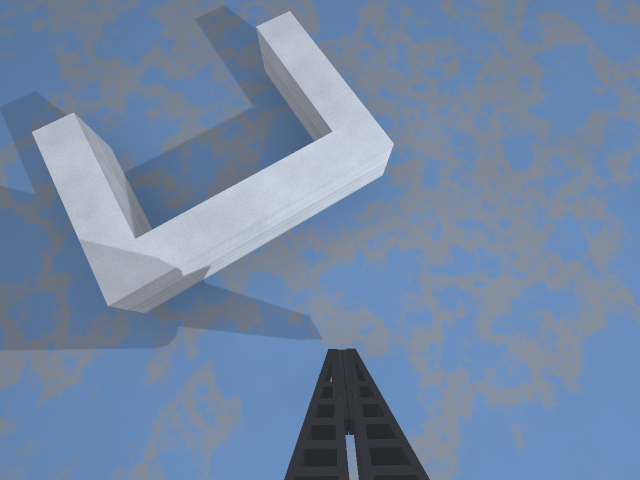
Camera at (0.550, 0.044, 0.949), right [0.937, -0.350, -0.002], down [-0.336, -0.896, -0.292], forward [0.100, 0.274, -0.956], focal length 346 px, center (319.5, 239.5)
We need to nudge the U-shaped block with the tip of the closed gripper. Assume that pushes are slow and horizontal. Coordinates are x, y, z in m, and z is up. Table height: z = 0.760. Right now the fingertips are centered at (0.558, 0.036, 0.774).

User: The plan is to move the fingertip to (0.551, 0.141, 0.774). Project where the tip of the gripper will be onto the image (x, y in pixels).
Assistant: (261, 174)

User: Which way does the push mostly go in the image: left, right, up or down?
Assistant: up

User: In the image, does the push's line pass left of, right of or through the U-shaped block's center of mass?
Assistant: Right of it

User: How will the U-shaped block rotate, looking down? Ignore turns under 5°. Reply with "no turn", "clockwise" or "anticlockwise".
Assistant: anticlockwise
